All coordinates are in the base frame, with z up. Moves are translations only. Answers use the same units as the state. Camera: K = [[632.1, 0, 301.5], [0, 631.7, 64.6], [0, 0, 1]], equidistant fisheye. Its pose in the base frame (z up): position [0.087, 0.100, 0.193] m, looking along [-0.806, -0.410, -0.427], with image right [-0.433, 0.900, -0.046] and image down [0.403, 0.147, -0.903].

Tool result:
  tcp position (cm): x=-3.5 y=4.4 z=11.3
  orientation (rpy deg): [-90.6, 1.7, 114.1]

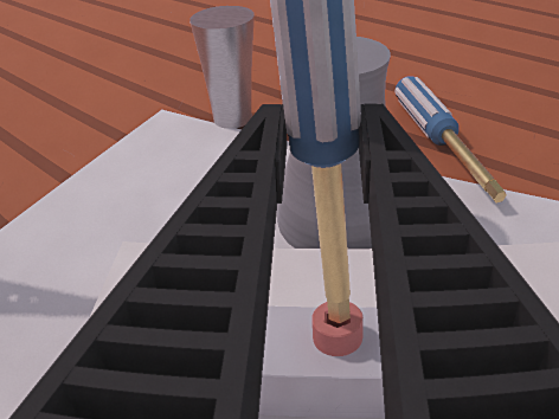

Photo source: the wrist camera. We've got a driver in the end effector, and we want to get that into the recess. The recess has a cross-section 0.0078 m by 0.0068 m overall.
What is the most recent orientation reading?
[-90.6, 1.7, 114.1]
